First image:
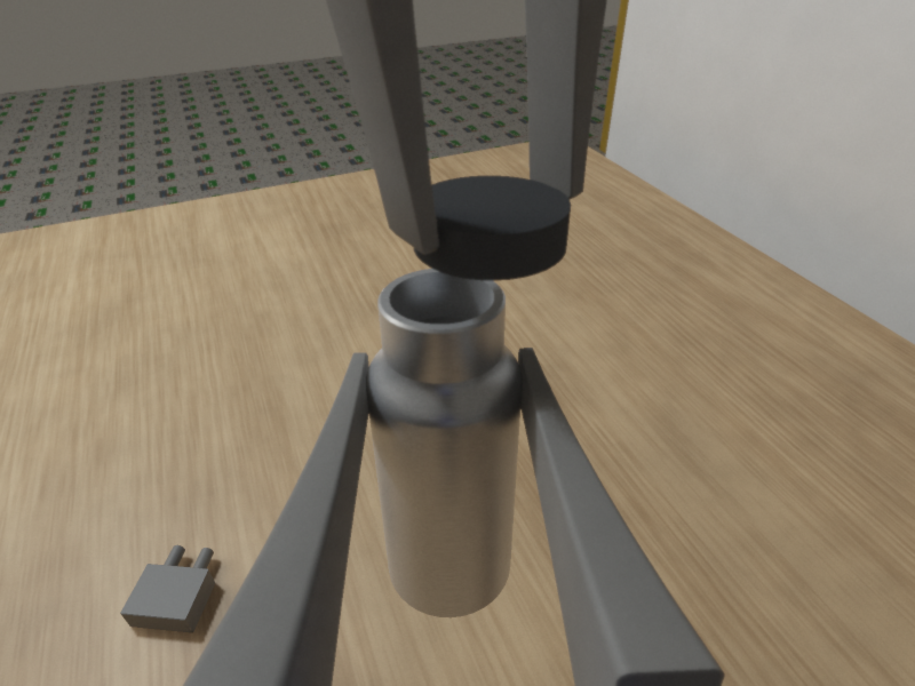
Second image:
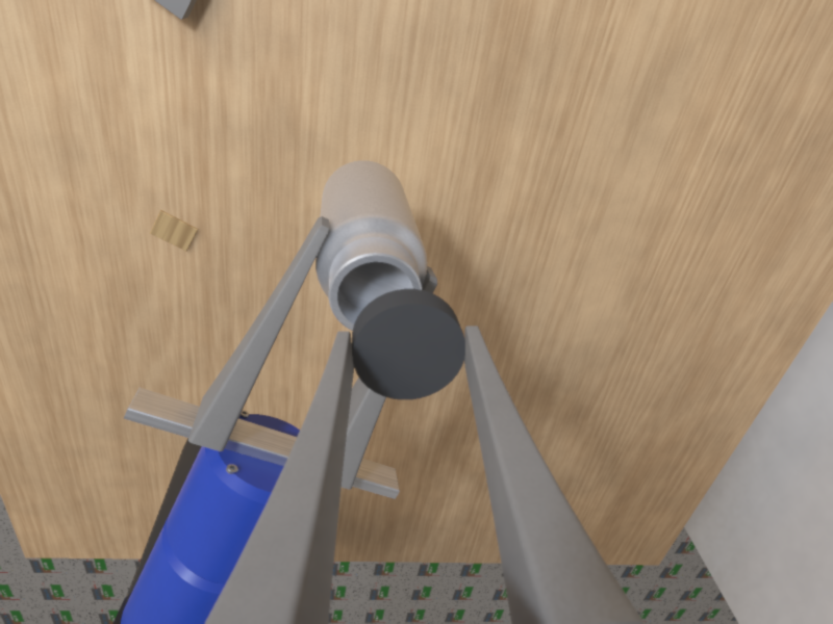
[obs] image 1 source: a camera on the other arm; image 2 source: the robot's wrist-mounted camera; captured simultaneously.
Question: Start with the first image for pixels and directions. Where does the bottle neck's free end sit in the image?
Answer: [441, 296]

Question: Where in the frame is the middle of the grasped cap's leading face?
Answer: [489, 244]

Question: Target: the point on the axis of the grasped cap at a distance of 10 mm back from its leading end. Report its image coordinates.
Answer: [490, 207]

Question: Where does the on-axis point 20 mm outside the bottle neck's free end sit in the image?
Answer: [439, 227]

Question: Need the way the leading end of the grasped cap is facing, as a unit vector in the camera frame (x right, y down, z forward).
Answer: [0.01, 0.83, 0.56]

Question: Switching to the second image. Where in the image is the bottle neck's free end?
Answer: [375, 296]

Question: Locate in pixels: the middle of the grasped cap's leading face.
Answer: [406, 336]

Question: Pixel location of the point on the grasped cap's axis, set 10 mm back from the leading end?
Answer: [409, 352]

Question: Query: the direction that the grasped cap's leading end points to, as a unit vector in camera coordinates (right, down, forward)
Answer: [-0.13, -0.48, 0.87]

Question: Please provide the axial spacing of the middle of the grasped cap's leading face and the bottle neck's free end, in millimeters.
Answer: 16.1

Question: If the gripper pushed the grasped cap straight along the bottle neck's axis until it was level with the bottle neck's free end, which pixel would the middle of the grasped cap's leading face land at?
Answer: [401, 314]

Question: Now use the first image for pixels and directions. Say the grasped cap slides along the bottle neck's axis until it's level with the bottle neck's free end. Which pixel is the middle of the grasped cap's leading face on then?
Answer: [488, 299]

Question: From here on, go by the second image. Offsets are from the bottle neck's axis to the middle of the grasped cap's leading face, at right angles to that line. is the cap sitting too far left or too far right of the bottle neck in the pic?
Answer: too far right

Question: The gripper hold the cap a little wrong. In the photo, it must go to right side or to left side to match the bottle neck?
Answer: Left side

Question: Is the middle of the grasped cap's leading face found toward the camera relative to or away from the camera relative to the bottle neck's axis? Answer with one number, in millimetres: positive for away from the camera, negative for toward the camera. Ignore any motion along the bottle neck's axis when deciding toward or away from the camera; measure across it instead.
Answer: 9.5

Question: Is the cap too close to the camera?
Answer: No.

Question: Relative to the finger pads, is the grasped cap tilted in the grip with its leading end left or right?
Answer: left

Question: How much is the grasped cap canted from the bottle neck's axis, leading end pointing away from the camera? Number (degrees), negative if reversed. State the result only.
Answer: 0
